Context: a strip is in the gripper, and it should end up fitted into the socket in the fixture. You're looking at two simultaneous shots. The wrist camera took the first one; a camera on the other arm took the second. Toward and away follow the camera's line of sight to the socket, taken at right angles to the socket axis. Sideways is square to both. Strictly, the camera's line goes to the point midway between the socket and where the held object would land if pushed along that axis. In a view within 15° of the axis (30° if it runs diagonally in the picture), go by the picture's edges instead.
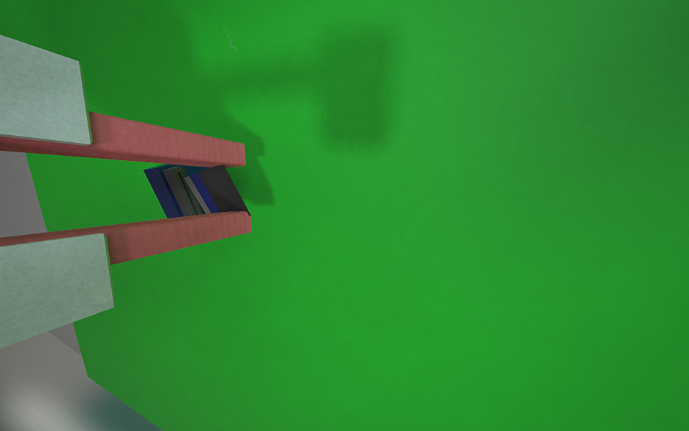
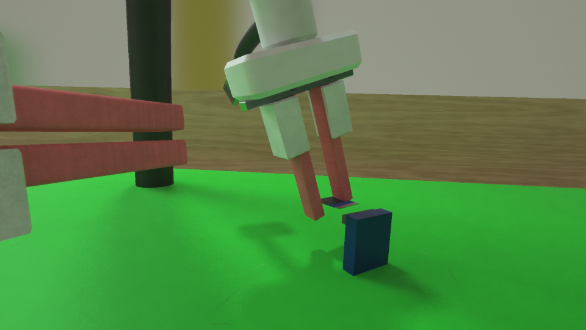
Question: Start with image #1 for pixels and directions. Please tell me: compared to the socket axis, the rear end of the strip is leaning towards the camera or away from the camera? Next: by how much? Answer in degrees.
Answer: towards, 4°
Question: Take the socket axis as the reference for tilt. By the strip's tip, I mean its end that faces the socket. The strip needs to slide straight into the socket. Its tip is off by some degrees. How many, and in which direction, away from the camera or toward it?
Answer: 4 degrees, away from the camera.
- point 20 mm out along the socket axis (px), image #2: (340, 208)
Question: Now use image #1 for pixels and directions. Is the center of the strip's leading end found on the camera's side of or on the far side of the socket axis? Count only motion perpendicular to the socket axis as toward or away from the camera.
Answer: camera's side
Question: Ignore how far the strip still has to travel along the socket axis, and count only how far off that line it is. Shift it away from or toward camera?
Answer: Away
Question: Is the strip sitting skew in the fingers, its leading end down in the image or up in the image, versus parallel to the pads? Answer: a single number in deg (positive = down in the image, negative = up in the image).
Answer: +9
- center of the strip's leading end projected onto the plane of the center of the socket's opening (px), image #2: (359, 209)
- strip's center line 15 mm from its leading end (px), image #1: (218, 195)
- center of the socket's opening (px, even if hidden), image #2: (357, 215)
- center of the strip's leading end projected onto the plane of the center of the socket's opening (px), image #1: (184, 202)
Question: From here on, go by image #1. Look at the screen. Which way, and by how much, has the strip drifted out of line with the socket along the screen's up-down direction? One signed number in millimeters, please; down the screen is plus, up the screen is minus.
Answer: +3 mm
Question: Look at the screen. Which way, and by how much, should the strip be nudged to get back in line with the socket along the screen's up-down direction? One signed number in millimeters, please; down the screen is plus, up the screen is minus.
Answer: -3 mm
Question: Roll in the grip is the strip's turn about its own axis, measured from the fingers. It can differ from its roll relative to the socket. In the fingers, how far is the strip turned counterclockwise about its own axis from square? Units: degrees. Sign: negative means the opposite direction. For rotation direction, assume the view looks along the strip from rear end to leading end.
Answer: +21
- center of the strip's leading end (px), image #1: (199, 202)
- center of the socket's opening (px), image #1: (190, 197)
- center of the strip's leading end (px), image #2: (349, 206)
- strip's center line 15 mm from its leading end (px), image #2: (335, 201)
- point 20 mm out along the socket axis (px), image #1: (217, 195)
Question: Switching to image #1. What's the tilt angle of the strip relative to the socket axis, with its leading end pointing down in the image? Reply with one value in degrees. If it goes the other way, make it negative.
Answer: +9
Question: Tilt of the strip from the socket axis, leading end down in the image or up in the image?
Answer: down
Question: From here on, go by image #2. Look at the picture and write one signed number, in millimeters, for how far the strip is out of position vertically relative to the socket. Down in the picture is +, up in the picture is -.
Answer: -5 mm
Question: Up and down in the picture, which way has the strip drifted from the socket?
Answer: Up
